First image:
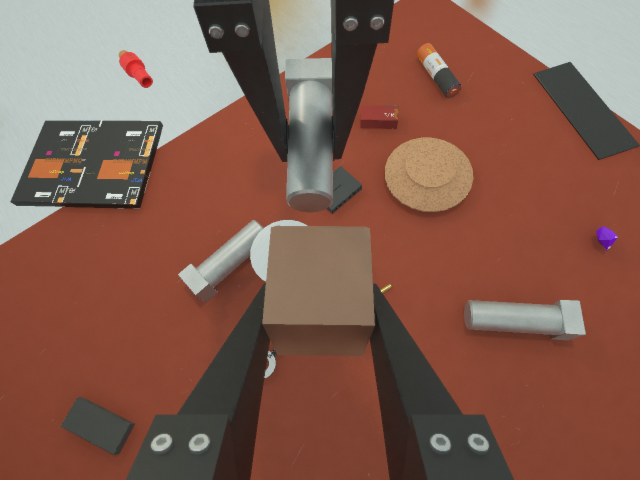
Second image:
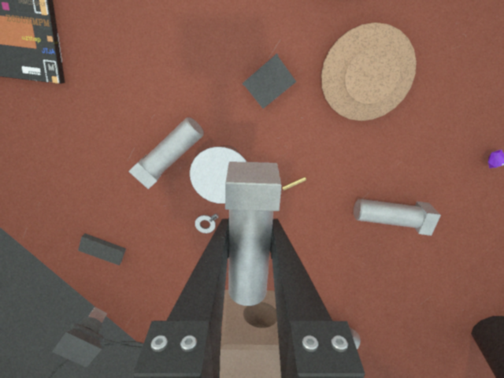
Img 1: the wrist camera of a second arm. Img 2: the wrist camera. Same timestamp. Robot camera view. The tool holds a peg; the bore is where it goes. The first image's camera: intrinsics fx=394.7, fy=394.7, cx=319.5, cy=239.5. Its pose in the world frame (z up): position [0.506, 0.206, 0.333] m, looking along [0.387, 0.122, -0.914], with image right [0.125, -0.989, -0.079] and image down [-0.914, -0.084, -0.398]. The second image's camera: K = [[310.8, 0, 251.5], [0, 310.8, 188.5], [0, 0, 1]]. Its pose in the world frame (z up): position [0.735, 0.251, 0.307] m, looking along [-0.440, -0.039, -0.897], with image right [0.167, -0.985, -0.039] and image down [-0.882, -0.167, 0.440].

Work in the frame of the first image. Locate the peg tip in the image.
(309, 203)
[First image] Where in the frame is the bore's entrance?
(329, 252)
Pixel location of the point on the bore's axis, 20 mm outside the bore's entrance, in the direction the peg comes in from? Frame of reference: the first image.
(330, 216)
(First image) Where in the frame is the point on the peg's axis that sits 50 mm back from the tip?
(310, 119)
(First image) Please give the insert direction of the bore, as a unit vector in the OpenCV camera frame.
[-0.02, 0.88, -0.47]
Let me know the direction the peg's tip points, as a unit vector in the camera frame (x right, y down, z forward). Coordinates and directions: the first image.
[0.00, 0.93, -0.38]
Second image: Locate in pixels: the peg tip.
(247, 292)
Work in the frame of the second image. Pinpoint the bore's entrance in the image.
(260, 314)
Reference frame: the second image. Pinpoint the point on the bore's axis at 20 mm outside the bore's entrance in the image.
(262, 289)
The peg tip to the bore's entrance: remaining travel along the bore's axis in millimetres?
23.2 mm
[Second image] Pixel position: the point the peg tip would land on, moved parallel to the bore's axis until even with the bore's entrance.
(245, 321)
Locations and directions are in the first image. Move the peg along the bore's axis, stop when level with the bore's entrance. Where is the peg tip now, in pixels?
(308, 245)
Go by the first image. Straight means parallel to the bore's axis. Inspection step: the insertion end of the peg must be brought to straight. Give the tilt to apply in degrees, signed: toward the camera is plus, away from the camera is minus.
6.3°
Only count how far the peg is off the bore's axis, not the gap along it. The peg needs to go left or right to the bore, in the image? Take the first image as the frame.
Right
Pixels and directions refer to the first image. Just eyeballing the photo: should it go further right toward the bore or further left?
It should go further right.
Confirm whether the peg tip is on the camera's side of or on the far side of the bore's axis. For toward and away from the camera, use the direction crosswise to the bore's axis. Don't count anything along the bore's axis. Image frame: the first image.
Camera's side
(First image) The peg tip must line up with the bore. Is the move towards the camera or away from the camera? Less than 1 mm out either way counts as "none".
Away
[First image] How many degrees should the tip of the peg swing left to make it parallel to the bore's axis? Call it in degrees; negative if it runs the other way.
1.1
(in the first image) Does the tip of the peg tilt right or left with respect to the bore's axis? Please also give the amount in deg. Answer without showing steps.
Right, 1.1 deg
